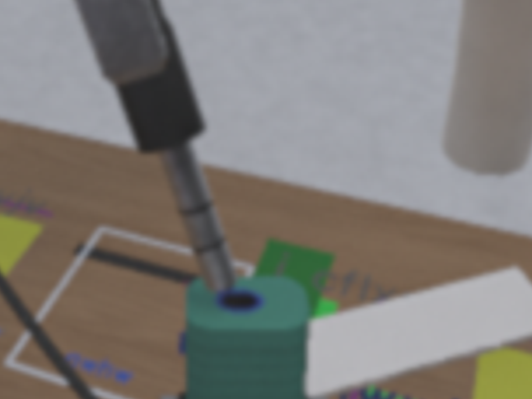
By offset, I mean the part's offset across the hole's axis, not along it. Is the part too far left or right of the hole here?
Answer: left
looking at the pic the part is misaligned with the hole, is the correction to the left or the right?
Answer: to the right
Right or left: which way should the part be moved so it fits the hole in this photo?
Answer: right
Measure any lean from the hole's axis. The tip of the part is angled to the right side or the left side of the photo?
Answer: It is angled to the right side.
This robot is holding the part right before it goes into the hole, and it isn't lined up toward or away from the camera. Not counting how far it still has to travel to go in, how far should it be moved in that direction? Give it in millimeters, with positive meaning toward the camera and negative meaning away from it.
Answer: -3 mm
